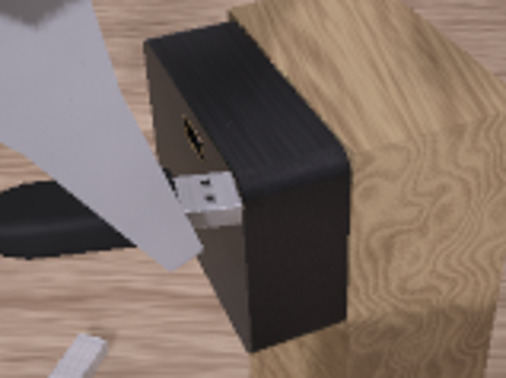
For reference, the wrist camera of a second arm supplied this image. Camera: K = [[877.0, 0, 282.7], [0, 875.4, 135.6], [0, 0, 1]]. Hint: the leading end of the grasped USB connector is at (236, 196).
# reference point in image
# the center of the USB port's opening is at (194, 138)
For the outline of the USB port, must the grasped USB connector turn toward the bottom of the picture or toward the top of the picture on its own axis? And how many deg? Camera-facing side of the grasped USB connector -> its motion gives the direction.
2° down
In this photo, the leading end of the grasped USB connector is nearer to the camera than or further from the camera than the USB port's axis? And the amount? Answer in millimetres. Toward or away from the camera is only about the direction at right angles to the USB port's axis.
Hard to tell from this view: somewhere between 38 mm nearer and 23 mm nearer. A closer look or another angle would help.
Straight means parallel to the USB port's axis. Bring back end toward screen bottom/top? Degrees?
Toward screen bottom, 9°
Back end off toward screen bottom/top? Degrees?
Toward screen top, 9°
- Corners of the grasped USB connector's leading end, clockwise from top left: (230, 170), (243, 205), (242, 224), (230, 189)
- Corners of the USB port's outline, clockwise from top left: (184, 115), (202, 143), (203, 161), (186, 133)
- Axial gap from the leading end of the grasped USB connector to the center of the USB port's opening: 3 mm
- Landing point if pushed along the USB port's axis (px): (250, 192)
